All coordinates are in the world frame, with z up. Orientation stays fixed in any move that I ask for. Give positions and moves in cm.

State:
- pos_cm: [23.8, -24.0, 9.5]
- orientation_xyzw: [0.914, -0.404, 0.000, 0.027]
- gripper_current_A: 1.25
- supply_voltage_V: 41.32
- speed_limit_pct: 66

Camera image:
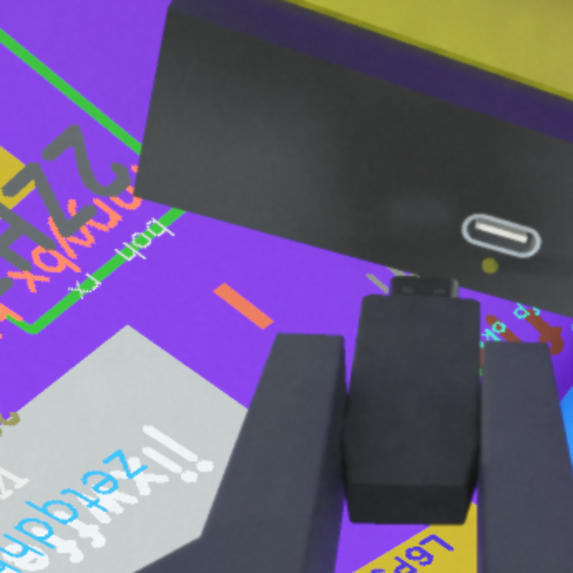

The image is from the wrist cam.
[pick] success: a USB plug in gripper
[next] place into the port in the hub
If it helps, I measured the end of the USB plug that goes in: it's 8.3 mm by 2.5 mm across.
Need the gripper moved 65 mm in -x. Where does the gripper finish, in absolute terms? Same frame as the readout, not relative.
[17.3, -24.0, 9.5]
